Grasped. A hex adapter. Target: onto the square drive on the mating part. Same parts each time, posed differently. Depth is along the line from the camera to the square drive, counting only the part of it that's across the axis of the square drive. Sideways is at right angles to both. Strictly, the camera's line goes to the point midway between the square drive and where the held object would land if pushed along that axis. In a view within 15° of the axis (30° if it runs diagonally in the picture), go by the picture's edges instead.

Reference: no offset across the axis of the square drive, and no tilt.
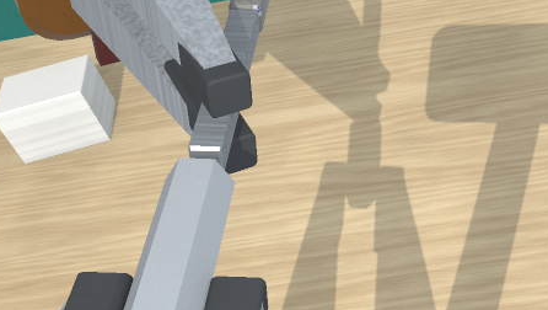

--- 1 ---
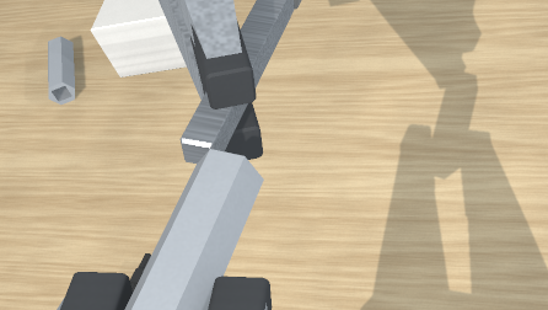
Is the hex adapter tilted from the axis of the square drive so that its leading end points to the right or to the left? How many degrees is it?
left, 0.8 degrees

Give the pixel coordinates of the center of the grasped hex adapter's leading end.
(230, 170)

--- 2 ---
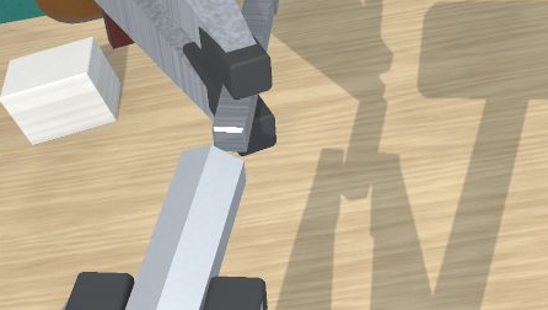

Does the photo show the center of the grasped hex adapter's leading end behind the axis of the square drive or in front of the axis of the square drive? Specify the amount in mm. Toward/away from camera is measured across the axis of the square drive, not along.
in front, 5.6 mm

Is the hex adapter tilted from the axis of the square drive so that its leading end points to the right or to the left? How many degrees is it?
right, 4.0 degrees

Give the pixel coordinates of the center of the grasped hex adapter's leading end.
(215, 165)

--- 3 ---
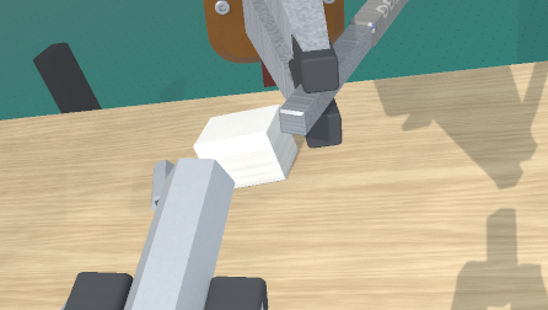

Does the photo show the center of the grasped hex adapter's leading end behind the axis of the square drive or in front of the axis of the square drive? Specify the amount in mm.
in front, 9.4 mm

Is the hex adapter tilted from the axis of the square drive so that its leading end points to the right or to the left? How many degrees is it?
left, 17.4 degrees

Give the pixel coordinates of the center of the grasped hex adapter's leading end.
(200, 179)

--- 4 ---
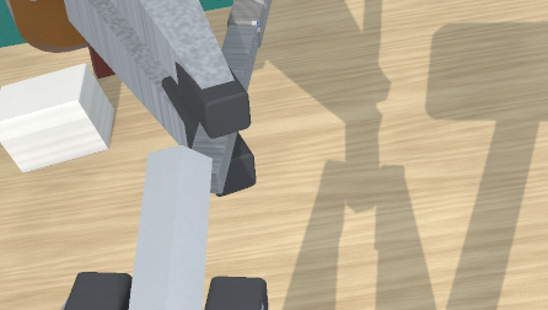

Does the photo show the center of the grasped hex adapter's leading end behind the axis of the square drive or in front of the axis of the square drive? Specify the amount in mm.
in front, 4.0 mm

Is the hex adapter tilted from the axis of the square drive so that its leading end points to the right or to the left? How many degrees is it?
left, 8.9 degrees

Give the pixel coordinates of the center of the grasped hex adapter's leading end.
(179, 165)

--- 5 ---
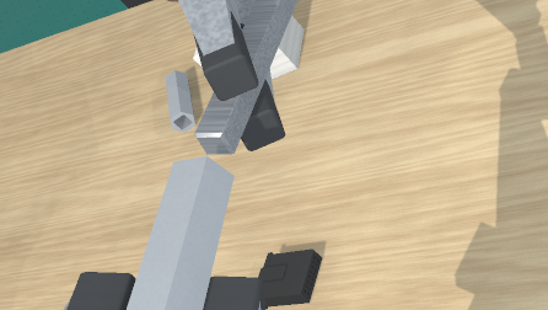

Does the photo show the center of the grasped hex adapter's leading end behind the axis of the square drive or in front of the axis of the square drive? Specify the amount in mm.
in front, 3.3 mm

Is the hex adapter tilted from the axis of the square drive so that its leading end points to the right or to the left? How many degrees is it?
left, 5.5 degrees

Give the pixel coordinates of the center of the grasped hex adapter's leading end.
(201, 179)

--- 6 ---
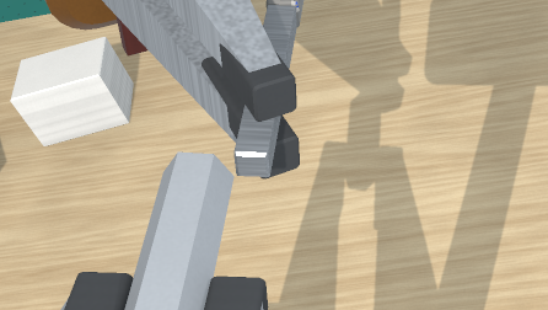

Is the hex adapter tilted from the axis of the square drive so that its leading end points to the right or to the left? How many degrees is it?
left, 0.7 degrees

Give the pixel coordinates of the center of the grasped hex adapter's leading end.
(199, 172)

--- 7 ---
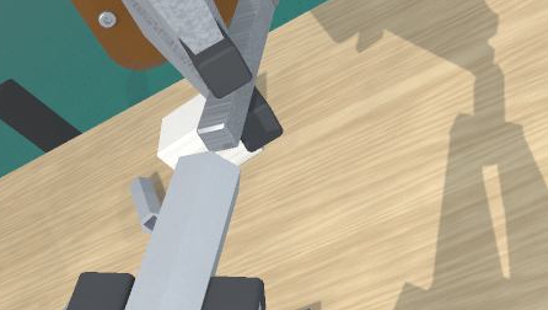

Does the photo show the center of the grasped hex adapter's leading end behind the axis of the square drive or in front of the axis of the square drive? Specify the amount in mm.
in front, 3.3 mm

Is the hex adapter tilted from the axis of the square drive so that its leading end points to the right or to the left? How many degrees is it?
right, 1.0 degrees

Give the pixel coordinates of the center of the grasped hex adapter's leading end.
(209, 172)
